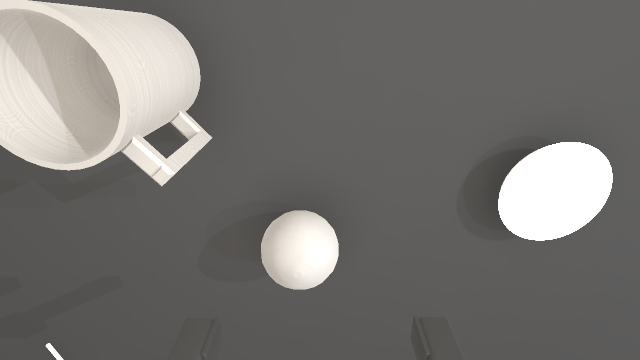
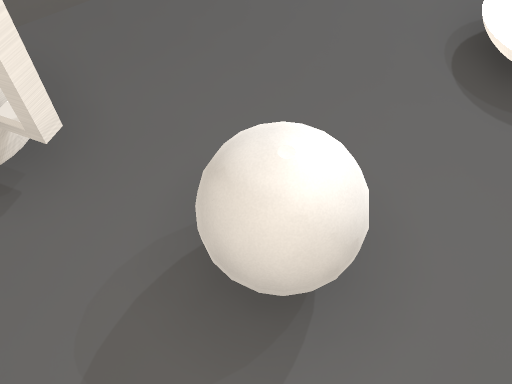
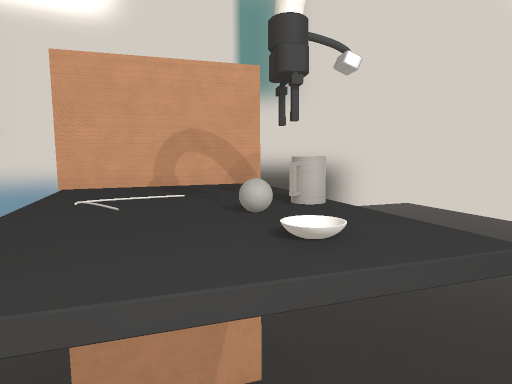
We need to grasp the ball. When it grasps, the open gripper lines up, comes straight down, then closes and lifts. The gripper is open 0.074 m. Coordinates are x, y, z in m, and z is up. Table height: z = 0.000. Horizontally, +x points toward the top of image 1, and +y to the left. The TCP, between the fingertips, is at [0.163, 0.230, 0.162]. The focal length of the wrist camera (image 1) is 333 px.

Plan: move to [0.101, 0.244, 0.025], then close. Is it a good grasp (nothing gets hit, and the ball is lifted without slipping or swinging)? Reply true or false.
true

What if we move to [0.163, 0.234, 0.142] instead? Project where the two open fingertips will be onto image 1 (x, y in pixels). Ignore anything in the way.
[224, 290] and [390, 289]

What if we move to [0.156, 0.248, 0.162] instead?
[180, 339] and [365, 338]

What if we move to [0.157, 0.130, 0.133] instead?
[450, 288] and [607, 287]

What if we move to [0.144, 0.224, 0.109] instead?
[262, 276] and [395, 275]

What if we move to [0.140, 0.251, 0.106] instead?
[217, 277] and [347, 277]

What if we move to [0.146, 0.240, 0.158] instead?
[206, 349] and [381, 348]

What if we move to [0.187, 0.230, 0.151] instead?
[222, 260] and [411, 259]
